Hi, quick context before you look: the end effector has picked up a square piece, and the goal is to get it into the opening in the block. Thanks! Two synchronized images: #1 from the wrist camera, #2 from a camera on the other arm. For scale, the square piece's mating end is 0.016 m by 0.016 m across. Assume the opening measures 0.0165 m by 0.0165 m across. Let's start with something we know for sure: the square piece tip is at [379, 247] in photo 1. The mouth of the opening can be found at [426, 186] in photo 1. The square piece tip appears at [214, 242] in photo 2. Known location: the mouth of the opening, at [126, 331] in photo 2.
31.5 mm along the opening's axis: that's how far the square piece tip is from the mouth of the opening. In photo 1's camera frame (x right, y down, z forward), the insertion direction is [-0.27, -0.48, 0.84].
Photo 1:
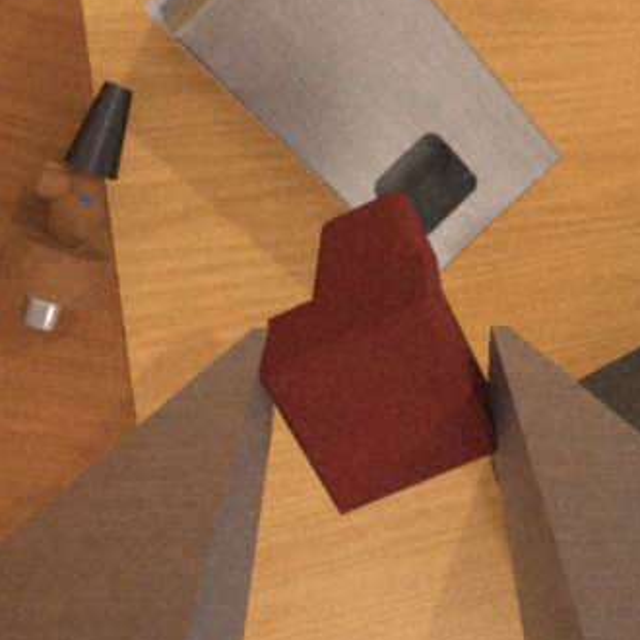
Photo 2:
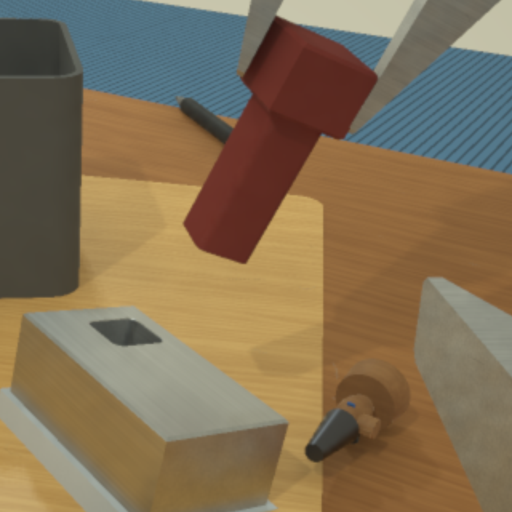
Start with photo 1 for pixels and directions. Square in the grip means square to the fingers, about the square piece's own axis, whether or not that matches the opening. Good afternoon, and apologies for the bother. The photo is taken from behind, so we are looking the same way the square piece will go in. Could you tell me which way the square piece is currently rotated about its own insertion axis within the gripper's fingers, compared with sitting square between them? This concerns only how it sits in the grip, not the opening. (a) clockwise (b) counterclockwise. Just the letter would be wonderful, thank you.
b

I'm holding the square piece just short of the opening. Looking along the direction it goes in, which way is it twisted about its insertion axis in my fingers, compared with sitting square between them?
Counterclockwise

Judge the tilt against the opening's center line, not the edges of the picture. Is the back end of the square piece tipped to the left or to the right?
left

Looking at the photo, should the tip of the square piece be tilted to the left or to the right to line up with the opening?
To the left.

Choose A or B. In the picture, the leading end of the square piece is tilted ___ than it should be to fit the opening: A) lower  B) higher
A

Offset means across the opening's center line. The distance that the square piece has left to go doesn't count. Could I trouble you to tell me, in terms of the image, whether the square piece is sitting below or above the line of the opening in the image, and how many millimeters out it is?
Above, 2.2 mm

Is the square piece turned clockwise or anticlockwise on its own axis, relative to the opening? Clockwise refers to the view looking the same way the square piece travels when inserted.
clockwise

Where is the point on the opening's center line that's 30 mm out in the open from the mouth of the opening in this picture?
[479, 244]

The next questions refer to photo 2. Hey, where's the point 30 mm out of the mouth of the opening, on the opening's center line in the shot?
[146, 230]

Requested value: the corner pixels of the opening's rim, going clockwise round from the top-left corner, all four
[86, 321], [134, 317], [166, 342], [117, 346]

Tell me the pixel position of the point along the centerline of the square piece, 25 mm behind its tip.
[259, 161]

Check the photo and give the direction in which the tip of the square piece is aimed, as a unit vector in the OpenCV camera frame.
[-0.42, 0.80, 0.43]

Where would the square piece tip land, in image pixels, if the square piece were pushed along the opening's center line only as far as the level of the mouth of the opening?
[189, 349]

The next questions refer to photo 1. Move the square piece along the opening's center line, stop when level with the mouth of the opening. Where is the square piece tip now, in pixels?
[335, 184]

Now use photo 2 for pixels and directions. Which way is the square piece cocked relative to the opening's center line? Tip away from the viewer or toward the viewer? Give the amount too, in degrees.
away, 4°

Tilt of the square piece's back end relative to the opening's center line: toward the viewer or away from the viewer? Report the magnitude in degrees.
toward, 4°
